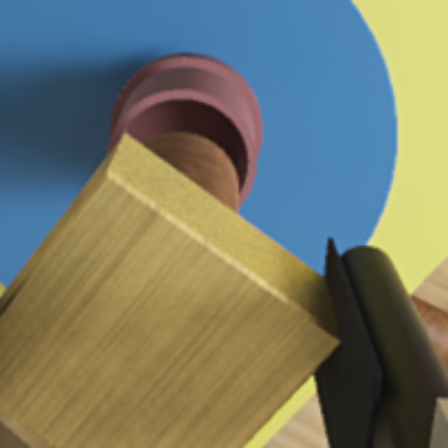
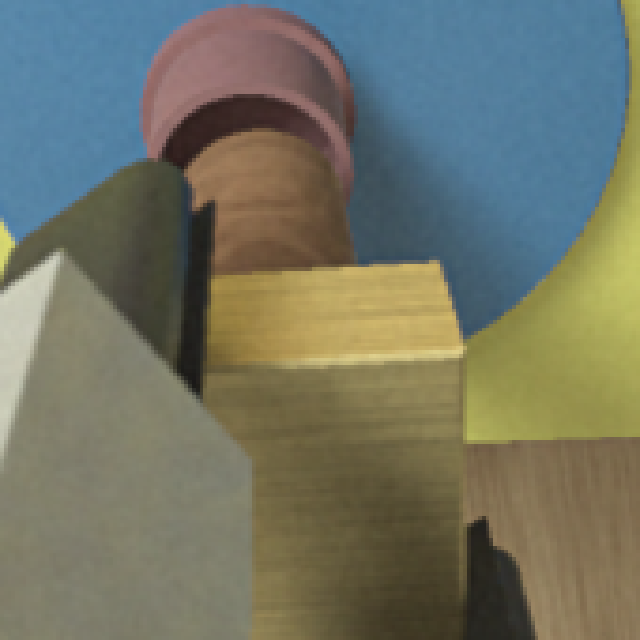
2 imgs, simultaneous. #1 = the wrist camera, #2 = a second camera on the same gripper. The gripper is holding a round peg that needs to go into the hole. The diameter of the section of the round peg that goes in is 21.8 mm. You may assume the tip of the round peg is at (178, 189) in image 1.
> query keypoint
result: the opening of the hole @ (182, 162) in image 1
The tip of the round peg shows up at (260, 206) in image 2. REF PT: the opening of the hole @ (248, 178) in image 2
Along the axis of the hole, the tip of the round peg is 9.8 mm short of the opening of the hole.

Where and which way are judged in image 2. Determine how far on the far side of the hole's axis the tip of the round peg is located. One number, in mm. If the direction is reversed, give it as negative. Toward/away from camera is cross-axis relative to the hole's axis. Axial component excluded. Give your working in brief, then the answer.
Image 2: leading end at (260, 206), hole at (248, 178)
Image 1: leading end at (178, 189), hole at (182, 162)
Let g be the gap along the axis, d the offset away from image 2's camera, and s the offset to the right in image 2
s ≈ 1.5 mm
In image 2 it looks 3.5 mm out along the axis: 0.45 g + 0.89 d - 0.01 s = 3.5
In image 1 it looks 4.9 mm out along the axis: 0.32 g - 0.49 d + 0.81 s = 4.9
Solving: g = 9.9 mm, d = -1.1 mm
Final answer: -1.1
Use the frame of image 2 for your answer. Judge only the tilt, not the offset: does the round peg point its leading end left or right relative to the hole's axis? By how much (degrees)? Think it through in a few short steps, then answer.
Leading end at (260, 206)
50 mm back along its center line: (276, 469)
If it were straight, that would be at (267, 461)
The difference has a component of 8.0 px right
At about 10.69 px/mm, that's 8.0 / 10.69 = 0.7 mm
Its rear end leans asin(0.7 / 50) = 1° that way, so its leading end points left
Final answer: Left, 1 degree
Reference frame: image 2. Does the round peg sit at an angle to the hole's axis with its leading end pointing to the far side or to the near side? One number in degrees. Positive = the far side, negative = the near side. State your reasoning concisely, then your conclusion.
Leading end at (260, 206)
50 mm back along its center line: (276, 469)
If it were straight, that would be at (267, 461)
The difference has a component of 8.0 px to the far side
At about 8.85 px/mm, that's 8.0 / 8.85 = 0.9 mm
Its rear end leans asin(0.9 / 50) = 1° that way, so its leading end points to the near side
Final answer: -1
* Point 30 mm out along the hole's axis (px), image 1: (173, 224)
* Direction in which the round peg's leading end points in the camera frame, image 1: [0.05, -0.31, 0.95]
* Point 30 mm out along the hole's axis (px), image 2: (249, 298)
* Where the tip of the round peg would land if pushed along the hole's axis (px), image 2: (259, 171)
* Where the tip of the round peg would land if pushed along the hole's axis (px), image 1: (181, 171)
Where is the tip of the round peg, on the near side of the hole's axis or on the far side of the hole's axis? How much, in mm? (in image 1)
Far side, 1.8 mm
